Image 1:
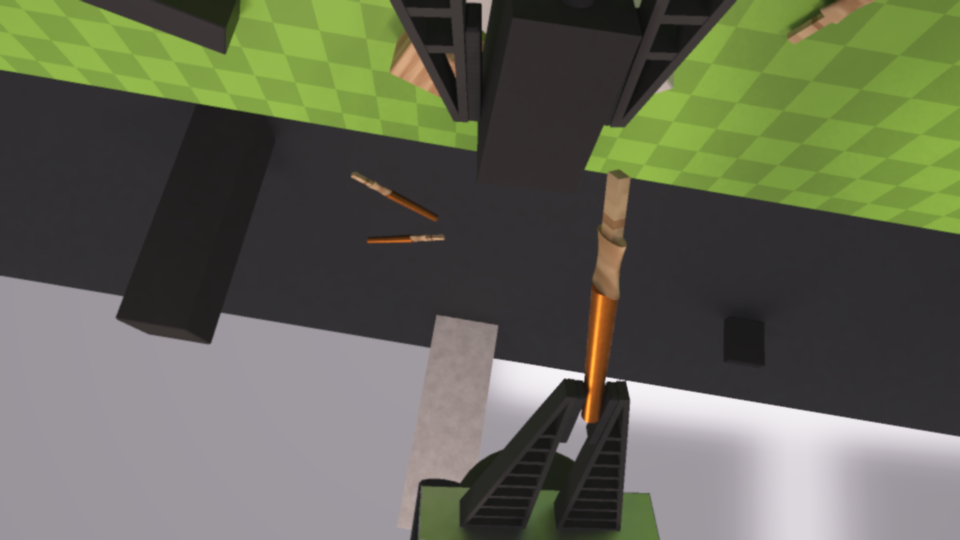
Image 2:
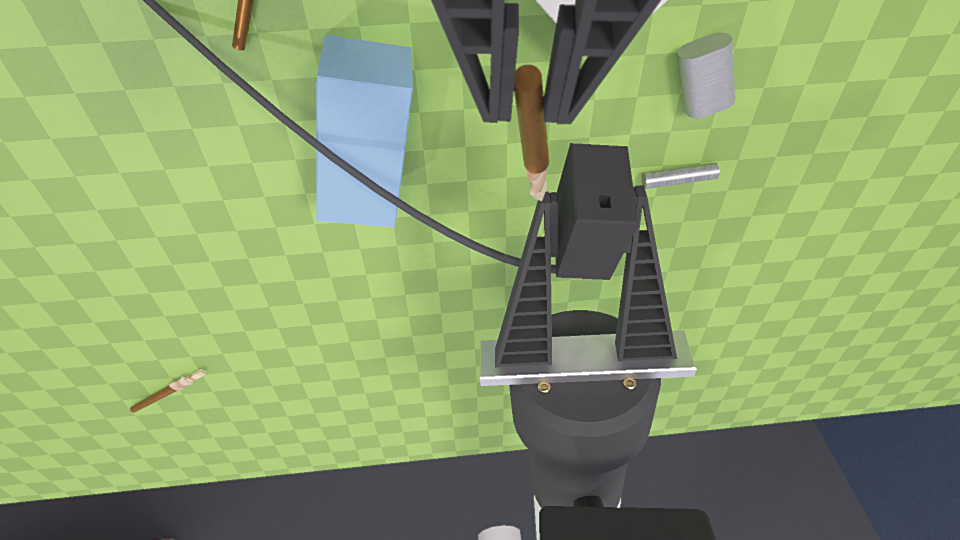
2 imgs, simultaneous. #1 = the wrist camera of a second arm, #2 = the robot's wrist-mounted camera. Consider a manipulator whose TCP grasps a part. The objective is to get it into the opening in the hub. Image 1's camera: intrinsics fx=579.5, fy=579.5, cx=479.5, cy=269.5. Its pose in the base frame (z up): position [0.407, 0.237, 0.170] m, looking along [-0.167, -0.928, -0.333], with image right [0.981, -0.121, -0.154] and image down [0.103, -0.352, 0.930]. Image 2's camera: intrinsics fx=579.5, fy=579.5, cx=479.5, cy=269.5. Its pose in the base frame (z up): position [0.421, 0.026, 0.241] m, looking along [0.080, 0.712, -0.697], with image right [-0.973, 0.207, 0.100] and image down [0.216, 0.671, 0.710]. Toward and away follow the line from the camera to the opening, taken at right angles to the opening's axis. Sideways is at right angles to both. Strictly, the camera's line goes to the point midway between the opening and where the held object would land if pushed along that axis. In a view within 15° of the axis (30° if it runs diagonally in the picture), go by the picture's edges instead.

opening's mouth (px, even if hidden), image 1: [524, 161]
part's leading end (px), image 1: [619, 174]
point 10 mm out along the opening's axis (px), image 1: [514, 195]
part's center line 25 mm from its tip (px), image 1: [606, 277]
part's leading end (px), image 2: [539, 193]
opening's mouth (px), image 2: [604, 201]
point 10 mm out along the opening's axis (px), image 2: [613, 179]
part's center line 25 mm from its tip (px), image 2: [536, 165]
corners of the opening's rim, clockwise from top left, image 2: [598, 194], [609, 195], [611, 207], [600, 207]
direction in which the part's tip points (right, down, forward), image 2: [0.13, 0.15, 0.98]
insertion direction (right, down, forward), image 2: [-0.05, 0.49, 0.87]
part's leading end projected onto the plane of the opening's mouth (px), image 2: [539, 195]
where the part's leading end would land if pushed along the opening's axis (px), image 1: [621, 170]
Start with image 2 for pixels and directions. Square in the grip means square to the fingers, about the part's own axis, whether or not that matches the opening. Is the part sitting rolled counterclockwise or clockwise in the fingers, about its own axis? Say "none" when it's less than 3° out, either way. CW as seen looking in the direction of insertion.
clockwise
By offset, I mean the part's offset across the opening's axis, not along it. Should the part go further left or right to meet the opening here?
right
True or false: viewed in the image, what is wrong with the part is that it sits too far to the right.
False
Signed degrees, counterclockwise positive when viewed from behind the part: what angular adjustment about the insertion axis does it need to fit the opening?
+20
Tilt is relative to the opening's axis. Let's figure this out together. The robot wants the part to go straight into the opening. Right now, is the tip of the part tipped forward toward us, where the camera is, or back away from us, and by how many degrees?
Back away from us, 23 degrees.
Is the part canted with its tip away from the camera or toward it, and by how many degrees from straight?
Tip away from the camera, 23°
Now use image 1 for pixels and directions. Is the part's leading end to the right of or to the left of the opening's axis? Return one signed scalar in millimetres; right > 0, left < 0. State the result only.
18
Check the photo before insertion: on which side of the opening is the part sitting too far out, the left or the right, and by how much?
The right, 18 mm
